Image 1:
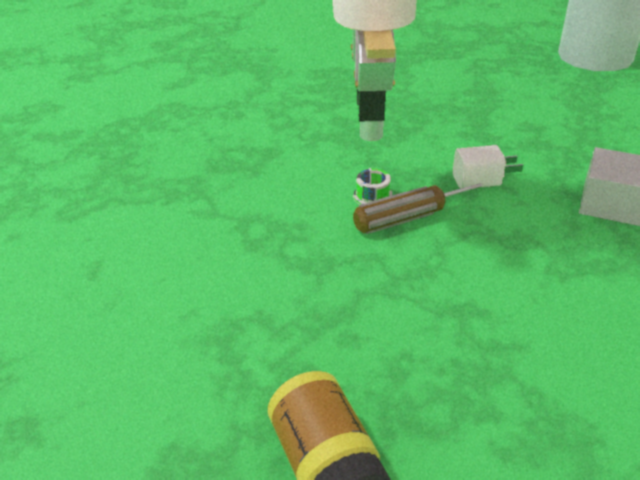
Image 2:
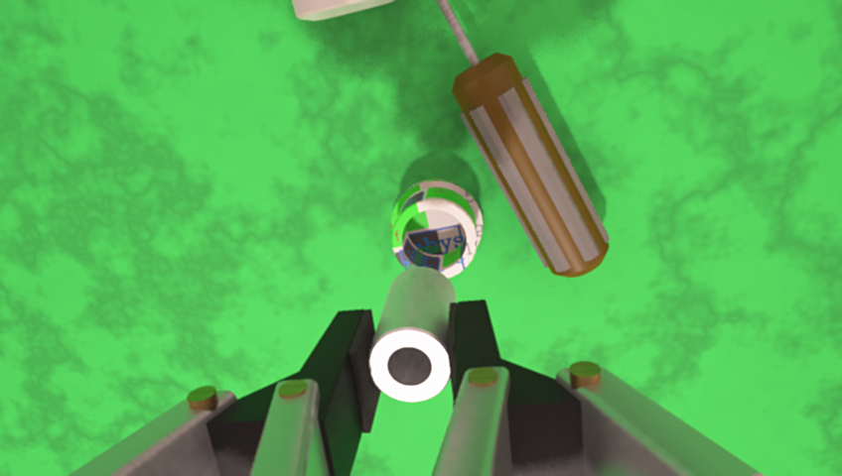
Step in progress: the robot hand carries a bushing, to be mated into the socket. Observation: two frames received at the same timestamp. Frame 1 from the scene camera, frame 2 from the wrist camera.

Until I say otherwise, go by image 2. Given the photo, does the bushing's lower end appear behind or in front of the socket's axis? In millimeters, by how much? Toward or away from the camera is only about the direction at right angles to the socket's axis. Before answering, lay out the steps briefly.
Image 2: tip at (422, 298), socket at (433, 240)
Image 1: tip at (371, 135), socket at (373, 177)
Let g be the gap along the axis, d the offset away from image 2's camera, and s the offset to the right in image 2
s ≈ -0.4 mm
In image 2 it looks 14.4 mm out along the axis: 0.33 g + 0.94 d = 14.4
In image 1 it looks 30.5 mm out along the axis: 0.83 g + 0.1 d - 0.54 s = 30.5
Solving: g = 36.2 mm, d = 2.6 mm
Final answer: 2.6 mm behind
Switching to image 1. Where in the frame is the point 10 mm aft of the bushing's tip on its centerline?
(371, 123)
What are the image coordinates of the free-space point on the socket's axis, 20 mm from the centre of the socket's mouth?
(374, 154)
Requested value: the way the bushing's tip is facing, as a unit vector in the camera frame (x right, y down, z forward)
[0.03, 0.77, 0.63]
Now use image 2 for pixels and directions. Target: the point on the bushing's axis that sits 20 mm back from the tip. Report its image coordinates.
(414, 337)
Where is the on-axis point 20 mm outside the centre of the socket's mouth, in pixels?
(429, 265)
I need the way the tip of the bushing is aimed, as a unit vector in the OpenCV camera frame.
[0.08, -0.32, 0.94]
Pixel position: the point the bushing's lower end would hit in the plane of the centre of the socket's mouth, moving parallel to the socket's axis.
(431, 248)
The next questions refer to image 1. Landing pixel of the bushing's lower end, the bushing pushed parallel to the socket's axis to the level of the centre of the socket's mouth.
(370, 176)
